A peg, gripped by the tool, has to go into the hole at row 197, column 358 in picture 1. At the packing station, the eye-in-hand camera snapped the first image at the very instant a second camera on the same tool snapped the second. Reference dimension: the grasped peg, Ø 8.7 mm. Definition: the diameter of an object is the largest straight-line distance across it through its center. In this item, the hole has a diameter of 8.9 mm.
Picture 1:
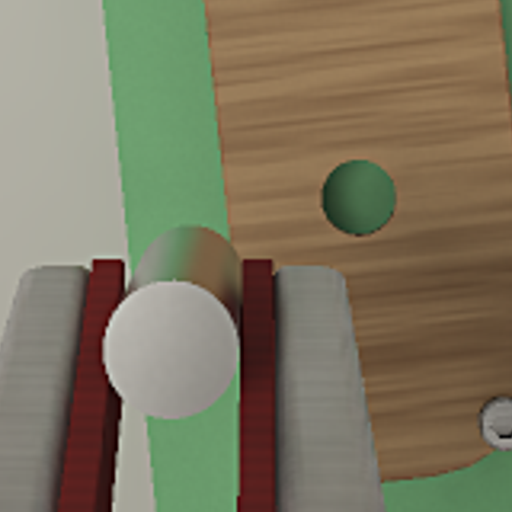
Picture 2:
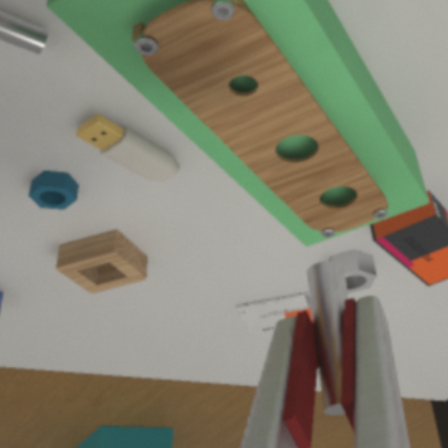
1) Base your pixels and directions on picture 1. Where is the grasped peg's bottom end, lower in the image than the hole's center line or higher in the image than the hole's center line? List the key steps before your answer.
Tip at x=190, y=279, hole at x=358, y=197
Gap along the axis ≈ 67.0 mm
Pushed straight in, it lands at x=217, y=183
Its miss has a component of 13.9 px toward the top of the picture
Scale that way ≈ 8.57 px/mm
Offset = 13.9 / 8.57 = 1.6 mm
=> Higher

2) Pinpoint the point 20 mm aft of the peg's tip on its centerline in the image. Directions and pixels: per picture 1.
x=179, y=319

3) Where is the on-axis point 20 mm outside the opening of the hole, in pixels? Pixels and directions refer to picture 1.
x=367, y=221

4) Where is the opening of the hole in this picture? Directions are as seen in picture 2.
x=243, y=86

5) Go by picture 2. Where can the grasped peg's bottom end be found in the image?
x=325, y=269

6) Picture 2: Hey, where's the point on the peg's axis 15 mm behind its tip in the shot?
x=333, y=330

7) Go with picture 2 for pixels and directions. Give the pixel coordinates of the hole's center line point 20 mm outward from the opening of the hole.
x=246, y=135

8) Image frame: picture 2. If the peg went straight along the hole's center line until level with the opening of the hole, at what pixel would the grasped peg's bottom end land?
x=296, y=72
